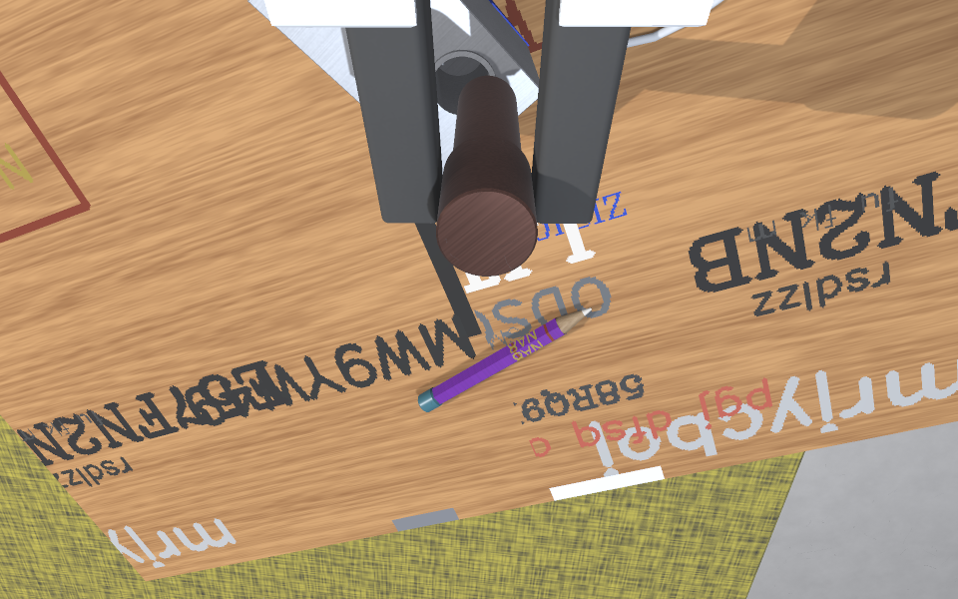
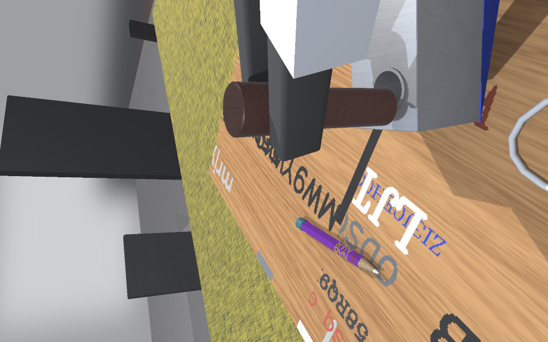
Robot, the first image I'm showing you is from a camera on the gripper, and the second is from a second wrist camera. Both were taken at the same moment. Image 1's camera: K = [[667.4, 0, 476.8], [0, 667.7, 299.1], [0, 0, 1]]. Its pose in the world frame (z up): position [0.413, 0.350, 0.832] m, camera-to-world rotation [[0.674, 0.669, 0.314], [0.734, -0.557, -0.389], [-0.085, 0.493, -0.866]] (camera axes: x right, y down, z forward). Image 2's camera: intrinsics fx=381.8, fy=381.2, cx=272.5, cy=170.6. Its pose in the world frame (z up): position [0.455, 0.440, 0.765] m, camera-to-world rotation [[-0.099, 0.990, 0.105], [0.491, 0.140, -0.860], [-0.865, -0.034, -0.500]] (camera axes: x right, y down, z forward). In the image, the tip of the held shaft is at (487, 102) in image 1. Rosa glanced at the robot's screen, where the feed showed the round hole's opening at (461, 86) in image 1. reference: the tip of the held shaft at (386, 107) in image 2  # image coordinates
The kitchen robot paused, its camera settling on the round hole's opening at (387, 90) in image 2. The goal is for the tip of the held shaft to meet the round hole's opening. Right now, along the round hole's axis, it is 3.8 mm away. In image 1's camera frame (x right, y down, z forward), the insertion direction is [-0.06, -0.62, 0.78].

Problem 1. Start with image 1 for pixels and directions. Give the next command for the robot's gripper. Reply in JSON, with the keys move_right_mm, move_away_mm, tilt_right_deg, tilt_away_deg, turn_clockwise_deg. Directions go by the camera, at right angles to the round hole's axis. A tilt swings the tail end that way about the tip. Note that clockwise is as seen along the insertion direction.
{"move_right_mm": -6.9, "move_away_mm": -4.5, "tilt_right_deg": 4, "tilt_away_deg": 3, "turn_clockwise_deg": 0}
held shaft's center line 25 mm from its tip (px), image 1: (487, 135)
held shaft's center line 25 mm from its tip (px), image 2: (343, 107)
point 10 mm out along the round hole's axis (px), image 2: (371, 91)
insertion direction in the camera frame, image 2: [0.87, -0.17, 0.47]
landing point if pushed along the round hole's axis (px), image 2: (392, 106)
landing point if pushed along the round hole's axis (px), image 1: (486, 97)
